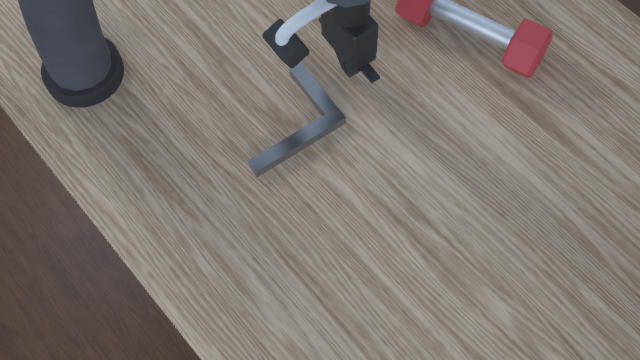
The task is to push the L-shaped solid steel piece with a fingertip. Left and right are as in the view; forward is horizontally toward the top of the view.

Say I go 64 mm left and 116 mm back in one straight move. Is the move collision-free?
No
